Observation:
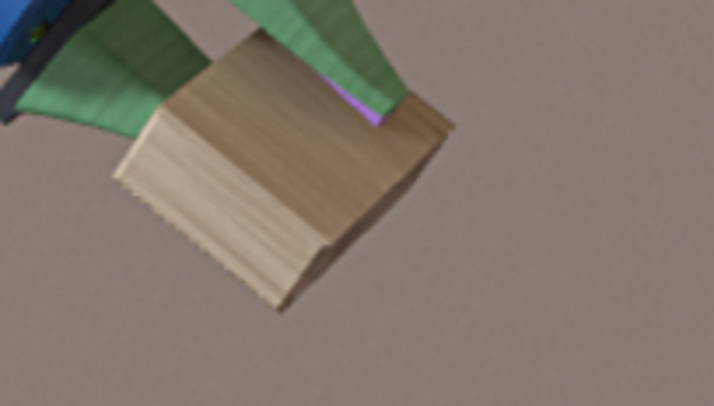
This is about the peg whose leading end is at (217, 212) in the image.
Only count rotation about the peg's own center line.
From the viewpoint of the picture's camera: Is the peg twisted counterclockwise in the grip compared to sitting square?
yes

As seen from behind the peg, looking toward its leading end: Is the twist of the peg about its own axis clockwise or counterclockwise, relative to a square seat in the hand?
clockwise

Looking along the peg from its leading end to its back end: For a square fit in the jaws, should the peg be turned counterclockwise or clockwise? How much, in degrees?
clockwise, 6 degrees
